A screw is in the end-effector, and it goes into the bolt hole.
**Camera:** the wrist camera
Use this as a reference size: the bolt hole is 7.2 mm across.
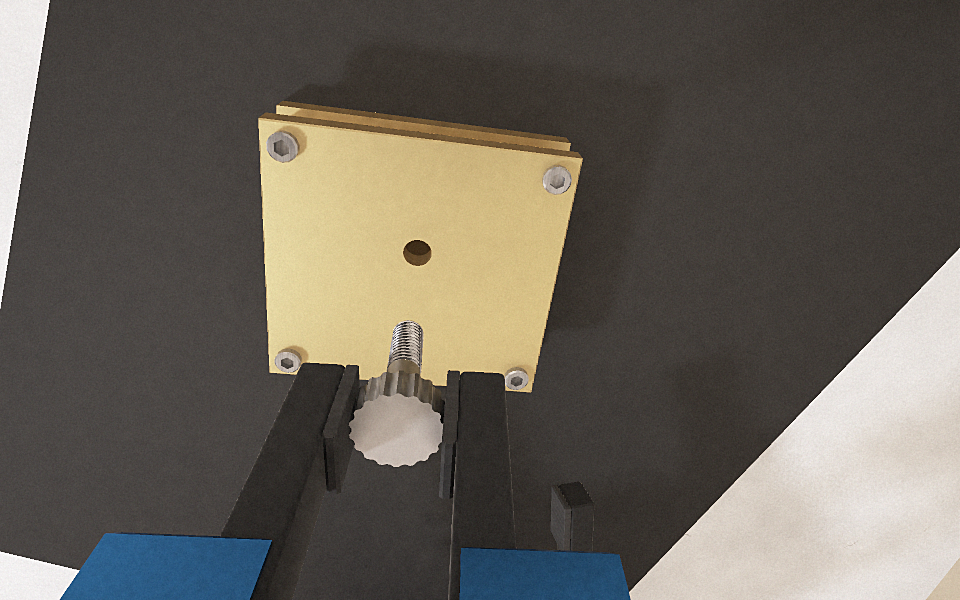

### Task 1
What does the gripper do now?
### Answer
It's lined up and straight, so guide it straight in.
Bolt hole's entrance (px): (417, 253)
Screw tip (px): (408, 332)
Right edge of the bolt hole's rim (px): (431, 254)
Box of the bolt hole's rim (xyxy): [403, 239, 431, 265]
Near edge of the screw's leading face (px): (409, 319)
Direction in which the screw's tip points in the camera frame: [-0.06, -0.47, 0.88]
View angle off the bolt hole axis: 24°
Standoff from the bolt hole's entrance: 38.2 mm
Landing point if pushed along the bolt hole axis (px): (417, 251)
